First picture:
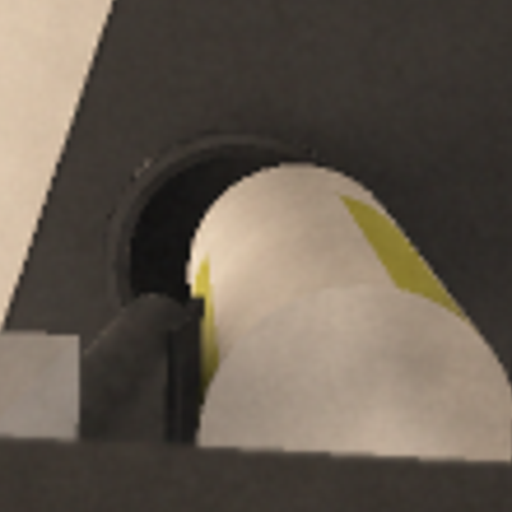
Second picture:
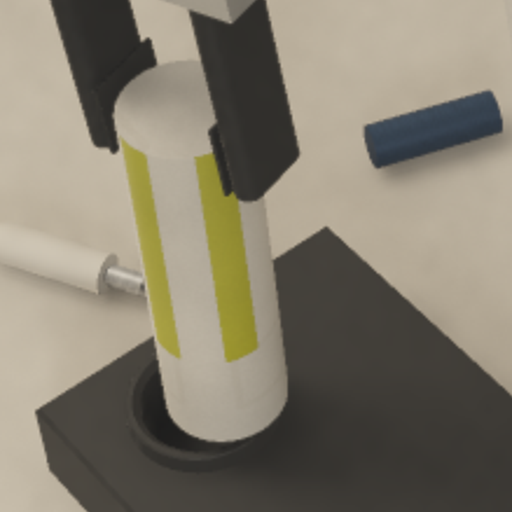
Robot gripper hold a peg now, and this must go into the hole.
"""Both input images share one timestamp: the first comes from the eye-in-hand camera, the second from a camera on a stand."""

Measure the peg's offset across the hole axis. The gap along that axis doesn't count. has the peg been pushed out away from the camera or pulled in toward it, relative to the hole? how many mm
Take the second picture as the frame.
pulled in toward the camera, 4.5 mm

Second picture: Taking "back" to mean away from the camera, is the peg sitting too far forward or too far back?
too far forward

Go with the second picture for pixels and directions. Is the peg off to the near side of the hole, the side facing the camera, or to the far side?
near

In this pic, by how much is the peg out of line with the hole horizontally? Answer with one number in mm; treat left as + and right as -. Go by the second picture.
-5.4 mm
